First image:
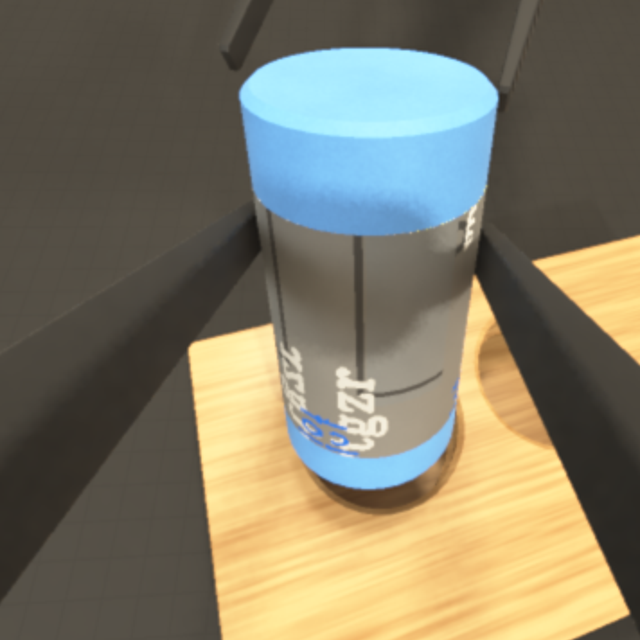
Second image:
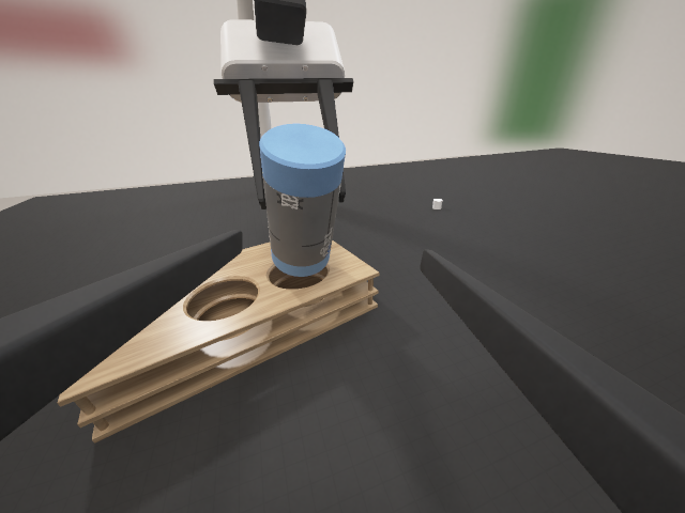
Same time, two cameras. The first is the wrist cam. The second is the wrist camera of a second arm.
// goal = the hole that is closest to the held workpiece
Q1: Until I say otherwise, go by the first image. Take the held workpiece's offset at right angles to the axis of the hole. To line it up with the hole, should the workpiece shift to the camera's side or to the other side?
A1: the other side
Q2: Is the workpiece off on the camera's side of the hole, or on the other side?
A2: the camera's side
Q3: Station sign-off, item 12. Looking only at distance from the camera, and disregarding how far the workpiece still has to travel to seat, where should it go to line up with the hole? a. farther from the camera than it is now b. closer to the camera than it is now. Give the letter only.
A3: a
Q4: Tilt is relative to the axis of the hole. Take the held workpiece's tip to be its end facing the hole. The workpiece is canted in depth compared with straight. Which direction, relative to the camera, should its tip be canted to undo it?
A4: Away from the camera
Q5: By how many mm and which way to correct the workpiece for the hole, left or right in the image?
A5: 4 mm right
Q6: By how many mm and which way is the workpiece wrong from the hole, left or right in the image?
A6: 4 mm left
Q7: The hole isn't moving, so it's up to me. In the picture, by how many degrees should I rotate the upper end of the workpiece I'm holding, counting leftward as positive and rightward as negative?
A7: -8.2°
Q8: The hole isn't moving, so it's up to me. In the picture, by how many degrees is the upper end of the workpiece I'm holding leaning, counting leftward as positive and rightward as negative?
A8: 8.2°
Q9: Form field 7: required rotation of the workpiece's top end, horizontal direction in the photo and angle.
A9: Right, 8.2°
